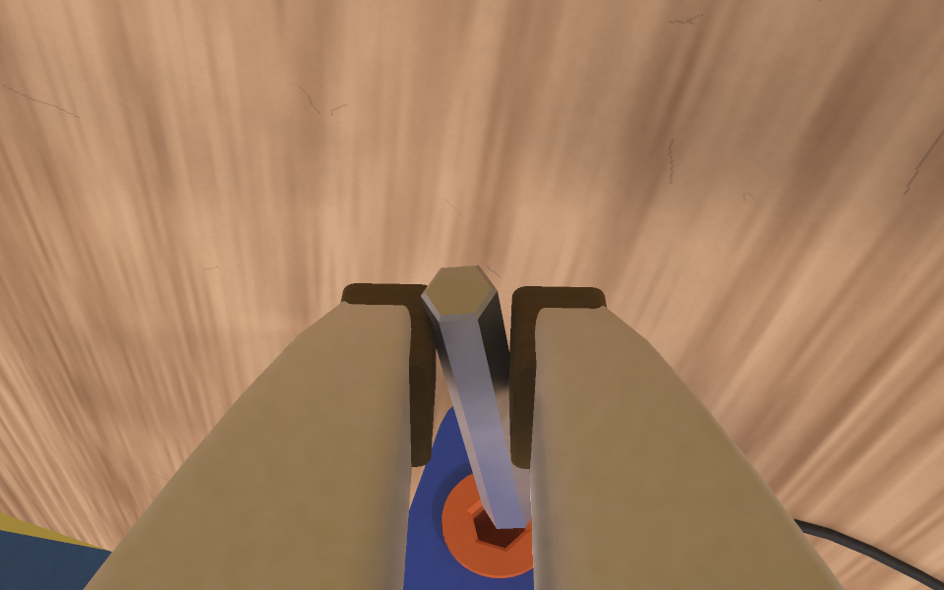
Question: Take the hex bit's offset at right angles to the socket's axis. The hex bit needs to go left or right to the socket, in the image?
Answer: Left
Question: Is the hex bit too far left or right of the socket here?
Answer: right
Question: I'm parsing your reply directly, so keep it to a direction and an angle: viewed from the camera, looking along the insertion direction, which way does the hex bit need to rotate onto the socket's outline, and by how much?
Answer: clockwise 16°
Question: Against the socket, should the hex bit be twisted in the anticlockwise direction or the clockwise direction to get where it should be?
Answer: clockwise
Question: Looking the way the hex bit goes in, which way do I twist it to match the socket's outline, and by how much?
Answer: Clockwise, 16°
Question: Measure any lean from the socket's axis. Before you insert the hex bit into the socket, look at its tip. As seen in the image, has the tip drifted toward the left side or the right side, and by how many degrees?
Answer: The right side, 8 degrees
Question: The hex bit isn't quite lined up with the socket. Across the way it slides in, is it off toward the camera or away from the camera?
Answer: toward
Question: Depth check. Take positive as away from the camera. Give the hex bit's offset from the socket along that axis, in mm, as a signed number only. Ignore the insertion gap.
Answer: -2.7
